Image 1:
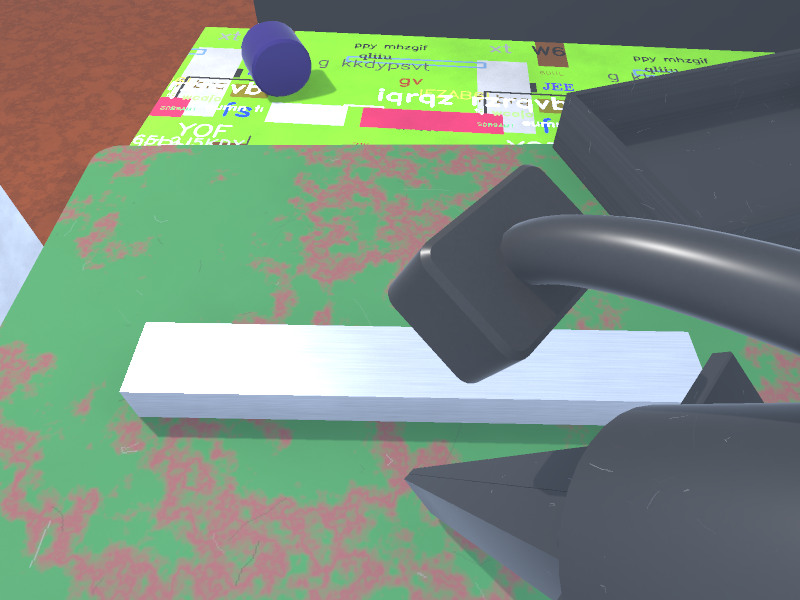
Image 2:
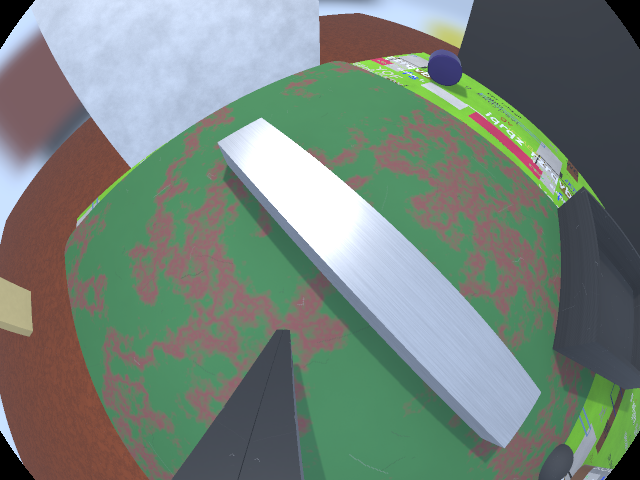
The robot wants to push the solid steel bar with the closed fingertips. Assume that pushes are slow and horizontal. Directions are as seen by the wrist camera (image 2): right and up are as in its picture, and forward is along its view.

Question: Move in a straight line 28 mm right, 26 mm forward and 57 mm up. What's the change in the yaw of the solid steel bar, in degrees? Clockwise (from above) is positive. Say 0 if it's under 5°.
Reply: 15

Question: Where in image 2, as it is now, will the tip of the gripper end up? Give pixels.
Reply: (345, 214)

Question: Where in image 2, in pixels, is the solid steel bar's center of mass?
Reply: (372, 266)

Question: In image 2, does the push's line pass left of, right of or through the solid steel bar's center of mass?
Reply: Left of it
